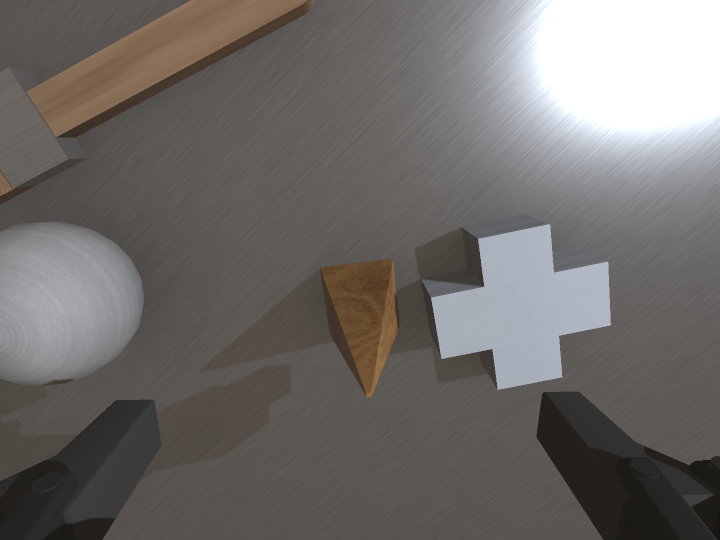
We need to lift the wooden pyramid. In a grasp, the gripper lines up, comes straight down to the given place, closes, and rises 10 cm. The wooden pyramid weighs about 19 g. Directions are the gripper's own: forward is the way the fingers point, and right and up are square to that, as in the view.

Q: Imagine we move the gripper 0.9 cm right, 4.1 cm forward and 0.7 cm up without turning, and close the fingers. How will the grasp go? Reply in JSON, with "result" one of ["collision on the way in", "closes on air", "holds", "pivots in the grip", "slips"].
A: {"result": "holds"}

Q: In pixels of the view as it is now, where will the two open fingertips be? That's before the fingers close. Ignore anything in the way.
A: (234, 326) and (514, 322)

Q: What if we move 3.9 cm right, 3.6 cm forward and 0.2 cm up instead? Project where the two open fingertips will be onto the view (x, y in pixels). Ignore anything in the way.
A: (324, 347) and (608, 343)

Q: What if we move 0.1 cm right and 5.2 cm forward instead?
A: (221, 334) and (481, 330)

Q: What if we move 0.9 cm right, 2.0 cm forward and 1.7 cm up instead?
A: (214, 324) and (547, 319)
